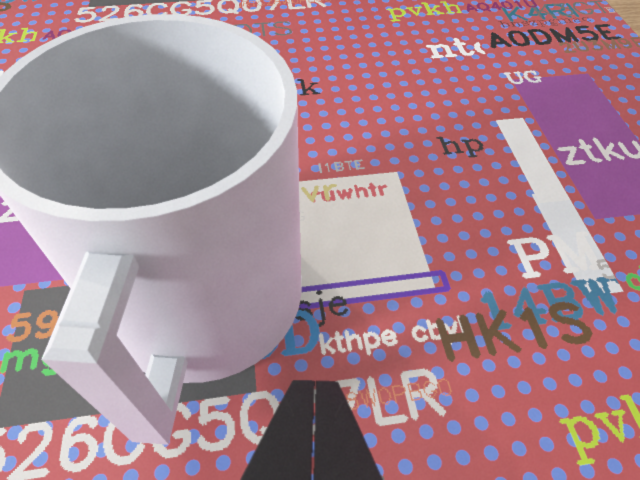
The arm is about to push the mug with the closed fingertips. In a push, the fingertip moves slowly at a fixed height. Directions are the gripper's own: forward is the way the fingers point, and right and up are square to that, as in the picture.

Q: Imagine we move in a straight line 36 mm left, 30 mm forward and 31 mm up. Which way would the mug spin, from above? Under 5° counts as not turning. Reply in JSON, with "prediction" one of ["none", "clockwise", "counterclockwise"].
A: {"prediction": "none"}

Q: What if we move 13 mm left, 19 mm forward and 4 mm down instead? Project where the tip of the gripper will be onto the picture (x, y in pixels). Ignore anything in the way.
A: [272, 374]

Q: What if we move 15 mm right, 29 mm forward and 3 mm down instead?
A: [361, 360]

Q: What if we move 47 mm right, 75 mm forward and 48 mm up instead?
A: [437, 200]

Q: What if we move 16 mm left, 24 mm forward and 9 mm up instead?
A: [267, 328]

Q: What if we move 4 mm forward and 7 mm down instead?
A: [314, 404]
